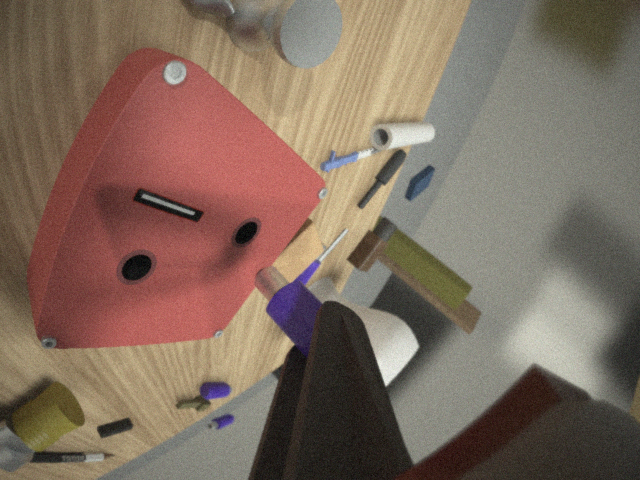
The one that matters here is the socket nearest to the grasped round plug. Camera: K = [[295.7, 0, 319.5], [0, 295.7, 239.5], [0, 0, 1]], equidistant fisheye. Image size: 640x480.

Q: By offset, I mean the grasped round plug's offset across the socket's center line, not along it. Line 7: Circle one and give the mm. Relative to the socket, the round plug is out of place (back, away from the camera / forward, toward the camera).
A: Back, away from the camera, 4.5 mm
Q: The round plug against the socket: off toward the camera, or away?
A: away
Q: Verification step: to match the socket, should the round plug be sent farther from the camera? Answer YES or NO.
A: NO
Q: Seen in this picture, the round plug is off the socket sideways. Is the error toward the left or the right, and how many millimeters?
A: Toward the left, 6.9 mm
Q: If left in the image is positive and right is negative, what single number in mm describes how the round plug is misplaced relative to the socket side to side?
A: +6.9 mm
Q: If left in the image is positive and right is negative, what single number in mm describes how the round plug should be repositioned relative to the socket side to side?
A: -6.9 mm
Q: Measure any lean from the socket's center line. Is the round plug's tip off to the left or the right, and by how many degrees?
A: The right, 2°
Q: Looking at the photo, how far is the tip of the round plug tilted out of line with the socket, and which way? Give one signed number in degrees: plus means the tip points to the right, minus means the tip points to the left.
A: 2°
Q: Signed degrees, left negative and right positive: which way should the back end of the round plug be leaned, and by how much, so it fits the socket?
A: +2°
